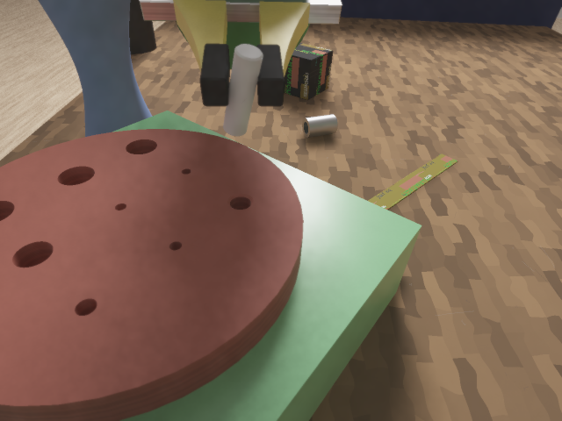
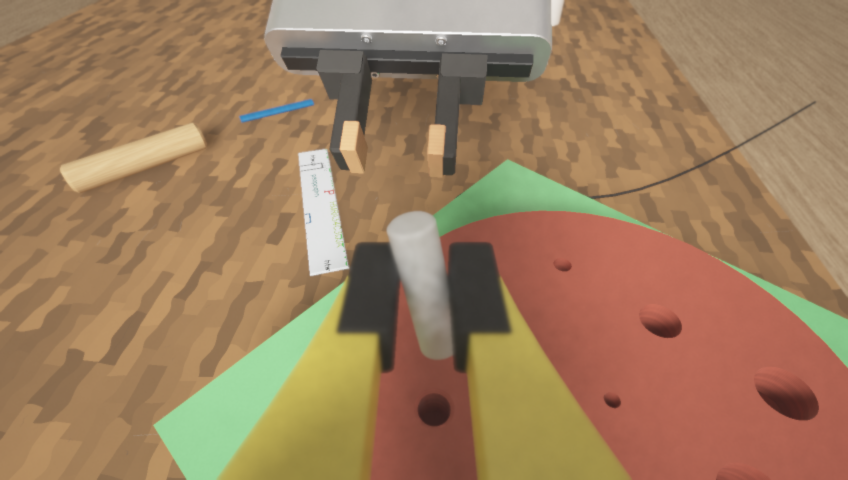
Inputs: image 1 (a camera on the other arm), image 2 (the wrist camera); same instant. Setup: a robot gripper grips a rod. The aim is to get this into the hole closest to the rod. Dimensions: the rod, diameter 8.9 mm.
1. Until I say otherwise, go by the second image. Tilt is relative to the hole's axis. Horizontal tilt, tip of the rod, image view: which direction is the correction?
Left
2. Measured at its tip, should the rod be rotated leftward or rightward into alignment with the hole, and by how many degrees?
Leftward, 12°
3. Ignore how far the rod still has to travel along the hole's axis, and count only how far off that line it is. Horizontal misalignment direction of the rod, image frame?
right
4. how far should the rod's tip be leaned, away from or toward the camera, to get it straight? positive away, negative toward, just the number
+12°
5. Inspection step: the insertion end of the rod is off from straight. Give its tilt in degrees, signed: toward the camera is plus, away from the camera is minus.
12°
